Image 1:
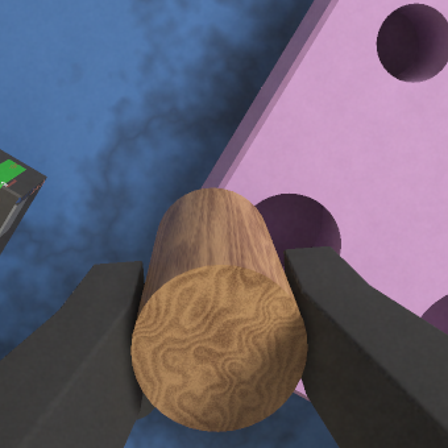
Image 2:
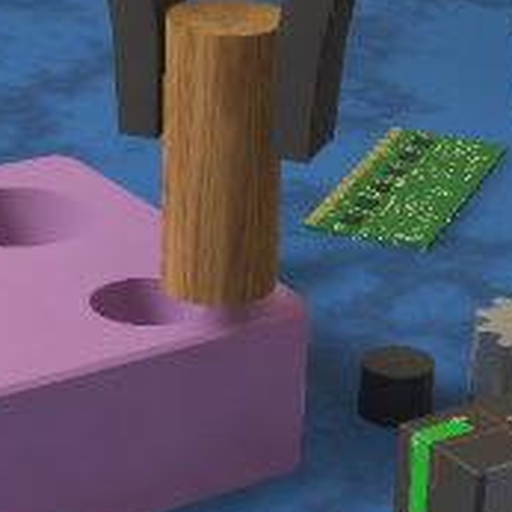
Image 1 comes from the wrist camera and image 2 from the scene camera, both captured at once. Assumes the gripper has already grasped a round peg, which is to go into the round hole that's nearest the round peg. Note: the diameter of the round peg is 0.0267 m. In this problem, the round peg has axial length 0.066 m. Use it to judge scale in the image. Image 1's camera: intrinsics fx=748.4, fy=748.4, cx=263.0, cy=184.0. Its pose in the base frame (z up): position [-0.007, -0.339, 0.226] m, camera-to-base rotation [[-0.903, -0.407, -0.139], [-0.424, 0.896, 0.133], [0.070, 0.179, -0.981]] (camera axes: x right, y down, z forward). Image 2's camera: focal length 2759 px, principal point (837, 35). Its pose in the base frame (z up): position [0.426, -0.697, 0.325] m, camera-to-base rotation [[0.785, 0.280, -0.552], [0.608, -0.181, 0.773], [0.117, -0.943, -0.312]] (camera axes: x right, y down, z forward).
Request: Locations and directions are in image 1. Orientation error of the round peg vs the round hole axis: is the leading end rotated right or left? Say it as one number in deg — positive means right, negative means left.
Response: -1

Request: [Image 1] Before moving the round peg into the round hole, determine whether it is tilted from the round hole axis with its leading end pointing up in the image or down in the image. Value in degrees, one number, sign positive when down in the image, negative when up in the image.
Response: 1

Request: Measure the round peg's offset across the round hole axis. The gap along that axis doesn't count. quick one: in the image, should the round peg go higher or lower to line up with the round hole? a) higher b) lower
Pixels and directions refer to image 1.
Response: b

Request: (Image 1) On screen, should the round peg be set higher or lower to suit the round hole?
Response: lower
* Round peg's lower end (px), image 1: (212, 243)
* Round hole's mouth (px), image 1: (288, 246)
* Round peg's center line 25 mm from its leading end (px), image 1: (214, 273)
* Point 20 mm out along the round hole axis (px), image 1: (297, 268)
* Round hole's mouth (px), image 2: (148, 301)
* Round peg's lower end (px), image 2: (218, 282)
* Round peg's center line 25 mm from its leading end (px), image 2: (221, 183)
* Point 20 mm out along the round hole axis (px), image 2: (151, 223)
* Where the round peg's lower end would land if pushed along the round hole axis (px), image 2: (216, 323)
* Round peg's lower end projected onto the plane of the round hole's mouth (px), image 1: (212, 232)
